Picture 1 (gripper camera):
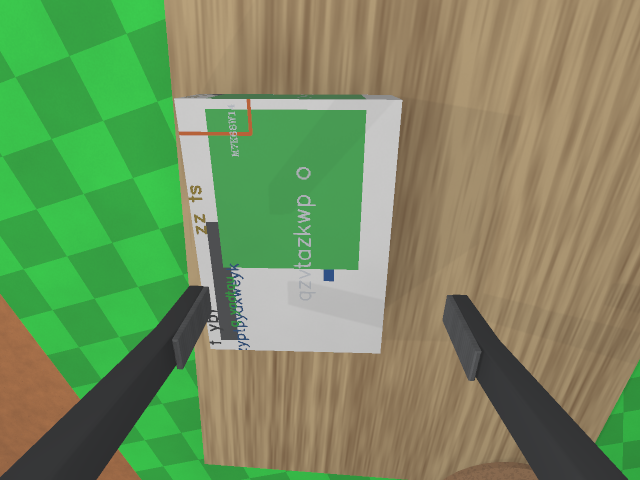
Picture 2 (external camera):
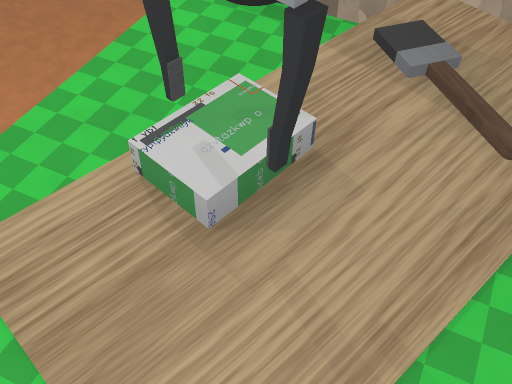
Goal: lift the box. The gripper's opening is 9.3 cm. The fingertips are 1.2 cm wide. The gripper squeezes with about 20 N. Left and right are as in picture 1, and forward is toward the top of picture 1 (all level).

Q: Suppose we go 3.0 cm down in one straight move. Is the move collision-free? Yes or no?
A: No
